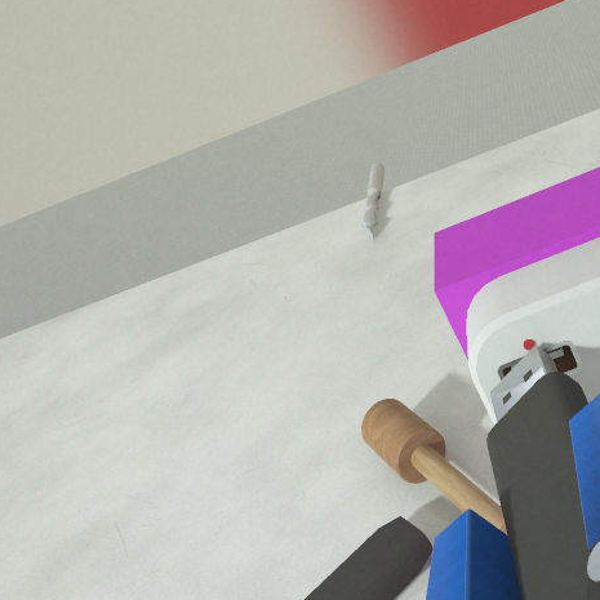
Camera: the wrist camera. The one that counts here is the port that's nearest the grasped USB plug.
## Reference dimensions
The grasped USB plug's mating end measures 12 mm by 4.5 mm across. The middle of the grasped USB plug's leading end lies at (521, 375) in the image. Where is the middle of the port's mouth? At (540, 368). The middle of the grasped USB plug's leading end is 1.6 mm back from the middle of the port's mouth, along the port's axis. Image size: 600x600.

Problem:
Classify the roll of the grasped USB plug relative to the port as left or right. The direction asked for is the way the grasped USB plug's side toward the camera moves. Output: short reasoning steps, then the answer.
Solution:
Across its tip, its midline runs from (498, 399) to (544, 351)
Matched to the port, that would run from (489, 389) to (552, 361)
So it's rolled about 25° left
Answer: left
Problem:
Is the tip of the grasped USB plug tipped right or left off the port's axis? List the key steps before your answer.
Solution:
Tip at (521, 375)
30 mm back along its center line: (558, 490)
If it were straight, that would be at (540, 499)
The difference has a component of 19.7 px right
At about 7.04 px/mm, that's 19.7 / 7.04 = 2.8 mm
Its back end leans asin(2.8 / 30) = 5° that way, so its tip points left
Answer: left
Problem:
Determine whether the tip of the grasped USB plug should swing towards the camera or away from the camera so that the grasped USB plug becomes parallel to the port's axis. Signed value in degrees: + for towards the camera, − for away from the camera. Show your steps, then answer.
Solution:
If it were straight, the grasped USB plug would be seen about 35° from end-on
It's seen about 34° from end-on
Its back end leans 35 - 34 = 1° towards the camera, so its tip points away from the camera
Answer: 1
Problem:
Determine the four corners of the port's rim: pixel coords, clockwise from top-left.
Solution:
(501, 369), (568, 343), (578, 366), (512, 392)
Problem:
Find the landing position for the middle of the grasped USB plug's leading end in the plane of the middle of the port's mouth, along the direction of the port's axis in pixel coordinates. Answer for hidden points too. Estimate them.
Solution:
(520, 370)
